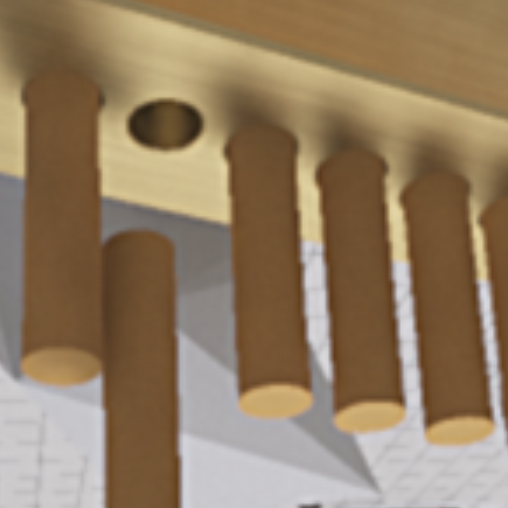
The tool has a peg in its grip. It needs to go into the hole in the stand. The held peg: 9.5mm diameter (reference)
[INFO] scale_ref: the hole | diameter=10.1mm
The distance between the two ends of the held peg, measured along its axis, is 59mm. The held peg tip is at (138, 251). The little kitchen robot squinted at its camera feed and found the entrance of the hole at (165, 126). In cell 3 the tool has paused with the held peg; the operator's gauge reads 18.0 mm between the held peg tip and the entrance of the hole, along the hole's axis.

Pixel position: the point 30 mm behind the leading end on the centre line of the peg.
(142, 468)
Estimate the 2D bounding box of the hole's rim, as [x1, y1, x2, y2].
[127, 99, 203, 152]
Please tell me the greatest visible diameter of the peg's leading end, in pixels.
74 px
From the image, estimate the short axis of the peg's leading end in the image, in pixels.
43 px
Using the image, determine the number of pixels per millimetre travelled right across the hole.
7.6
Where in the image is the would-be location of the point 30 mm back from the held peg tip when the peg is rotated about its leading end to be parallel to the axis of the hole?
(142, 468)
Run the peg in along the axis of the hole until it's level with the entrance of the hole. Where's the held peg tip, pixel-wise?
(136, 133)
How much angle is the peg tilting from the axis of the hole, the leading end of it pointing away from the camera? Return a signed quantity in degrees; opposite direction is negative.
0
